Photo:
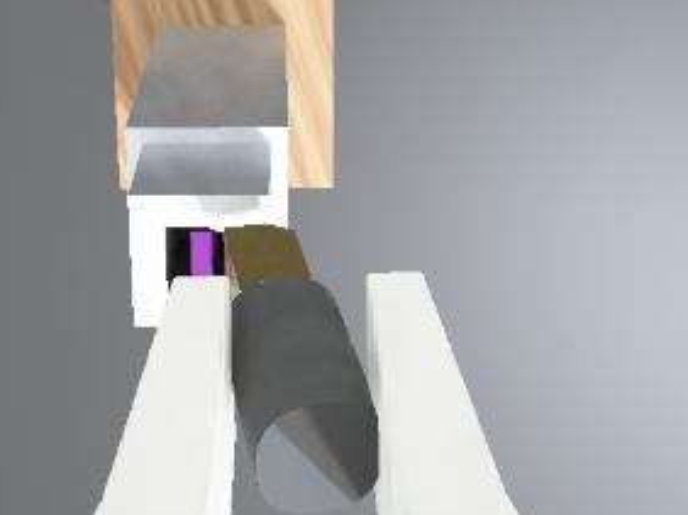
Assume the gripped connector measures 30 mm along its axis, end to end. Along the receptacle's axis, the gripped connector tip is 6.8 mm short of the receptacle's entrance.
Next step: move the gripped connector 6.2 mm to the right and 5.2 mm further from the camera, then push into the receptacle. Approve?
Not yet. That move goes the wrong way. Swing the gripped connector's tail end 10.3 degrees to the left, pivoting on its tip. Move the gripped connector 6.2 mm to the left and 5.2 mm further from the camera. Then push it straight in.
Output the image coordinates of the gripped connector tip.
(259, 256)
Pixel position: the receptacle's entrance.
(200, 261)
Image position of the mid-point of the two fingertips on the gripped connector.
(299, 358)
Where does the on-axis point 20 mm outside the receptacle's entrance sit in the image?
(185, 376)
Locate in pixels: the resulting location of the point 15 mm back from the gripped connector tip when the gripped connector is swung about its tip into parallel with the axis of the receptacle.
(256, 345)
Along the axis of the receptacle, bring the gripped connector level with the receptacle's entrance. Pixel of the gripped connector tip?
(260, 223)
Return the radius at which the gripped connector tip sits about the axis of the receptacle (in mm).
8.1 mm
